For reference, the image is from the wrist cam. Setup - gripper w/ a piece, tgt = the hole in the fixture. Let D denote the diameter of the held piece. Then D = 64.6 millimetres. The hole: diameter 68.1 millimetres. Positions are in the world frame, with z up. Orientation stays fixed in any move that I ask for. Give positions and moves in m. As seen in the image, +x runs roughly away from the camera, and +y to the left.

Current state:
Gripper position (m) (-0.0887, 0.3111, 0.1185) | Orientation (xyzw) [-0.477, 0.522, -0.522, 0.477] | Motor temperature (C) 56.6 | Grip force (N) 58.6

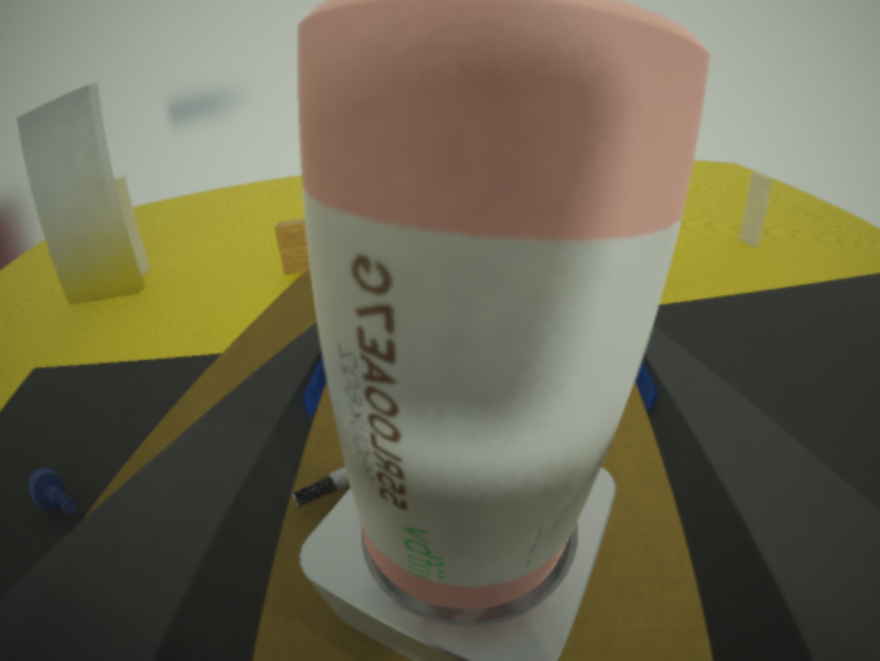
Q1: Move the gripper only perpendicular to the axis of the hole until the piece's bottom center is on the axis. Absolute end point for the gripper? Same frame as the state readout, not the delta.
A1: (-0.0877, 0.3100, 0.1185)

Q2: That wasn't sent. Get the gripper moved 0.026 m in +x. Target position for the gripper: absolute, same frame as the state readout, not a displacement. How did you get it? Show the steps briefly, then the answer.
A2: Now at (-0.0887, 0.3111, 0.1185)
Move by (0.0260, 0.0000, 0.0000)
x: -0.0887 + 0.0260 = -0.0627
y: 0.3111 + 0.0000 = 0.3111
z: 0.1185 + 0.0000 = 0.1185
Answer: (-0.0627, 0.3111, 0.1185)
